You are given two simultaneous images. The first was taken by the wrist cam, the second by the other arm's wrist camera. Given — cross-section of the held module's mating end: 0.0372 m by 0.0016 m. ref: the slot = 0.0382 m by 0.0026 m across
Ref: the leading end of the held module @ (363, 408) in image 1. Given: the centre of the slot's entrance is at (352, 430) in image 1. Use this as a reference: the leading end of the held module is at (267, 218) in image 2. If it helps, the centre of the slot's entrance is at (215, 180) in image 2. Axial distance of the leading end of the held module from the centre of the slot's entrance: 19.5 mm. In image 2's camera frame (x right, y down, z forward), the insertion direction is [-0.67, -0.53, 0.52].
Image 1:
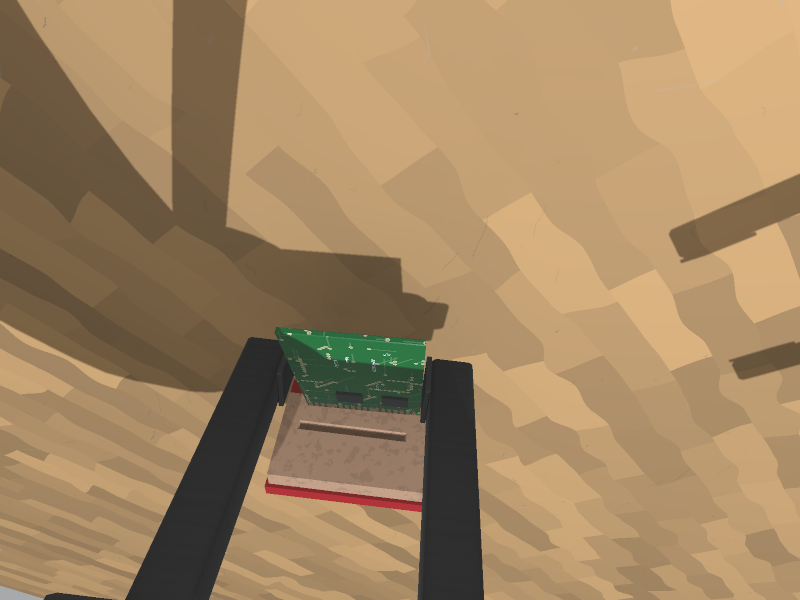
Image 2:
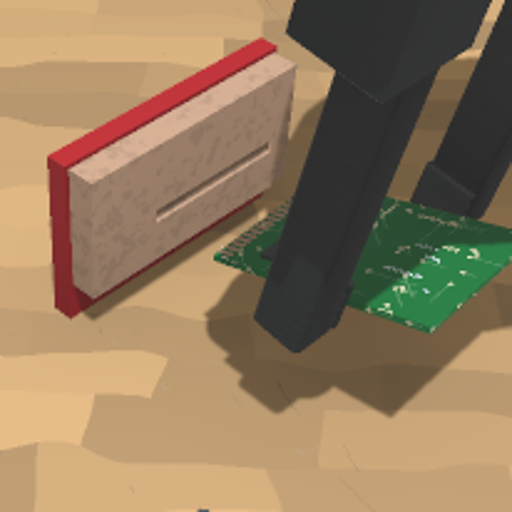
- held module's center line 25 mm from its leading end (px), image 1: (358, 380)
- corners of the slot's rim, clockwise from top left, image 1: (300, 421), (405, 434), (404, 440), (298, 427)
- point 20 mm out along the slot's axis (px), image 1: (352, 400)
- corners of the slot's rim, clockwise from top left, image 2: (158, 211), (270, 142), (269, 150), (158, 220)
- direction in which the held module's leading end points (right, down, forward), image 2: [-0.69, -0.31, 0.65]
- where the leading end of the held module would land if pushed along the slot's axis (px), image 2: (204, 179)
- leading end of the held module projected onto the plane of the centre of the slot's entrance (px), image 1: (362, 437)
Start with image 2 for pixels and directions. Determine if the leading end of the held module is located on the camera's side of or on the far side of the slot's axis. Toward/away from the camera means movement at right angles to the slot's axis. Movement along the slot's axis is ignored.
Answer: camera's side
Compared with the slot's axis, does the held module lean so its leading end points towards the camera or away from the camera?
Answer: away
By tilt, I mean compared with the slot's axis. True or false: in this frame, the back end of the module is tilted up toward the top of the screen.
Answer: True
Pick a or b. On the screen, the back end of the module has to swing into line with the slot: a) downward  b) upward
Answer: a
